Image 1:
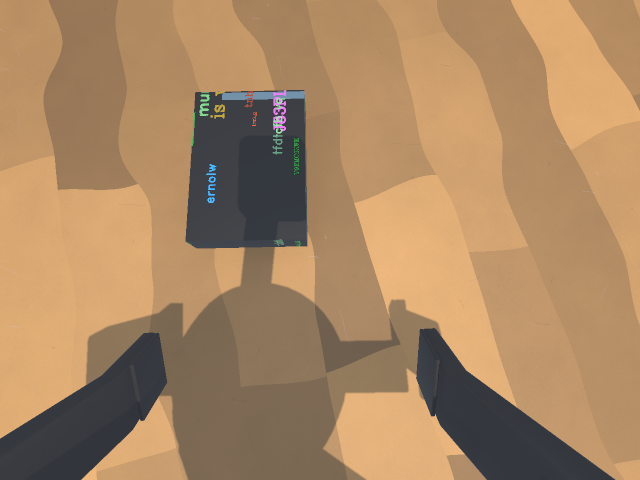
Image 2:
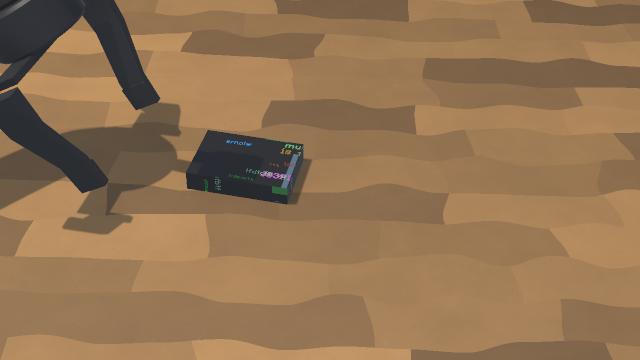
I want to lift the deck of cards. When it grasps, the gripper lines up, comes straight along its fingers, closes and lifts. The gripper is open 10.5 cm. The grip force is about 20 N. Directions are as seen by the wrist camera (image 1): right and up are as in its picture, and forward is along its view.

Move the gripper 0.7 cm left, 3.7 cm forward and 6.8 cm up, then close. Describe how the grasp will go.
It's held firmly, and lifts cleanly.
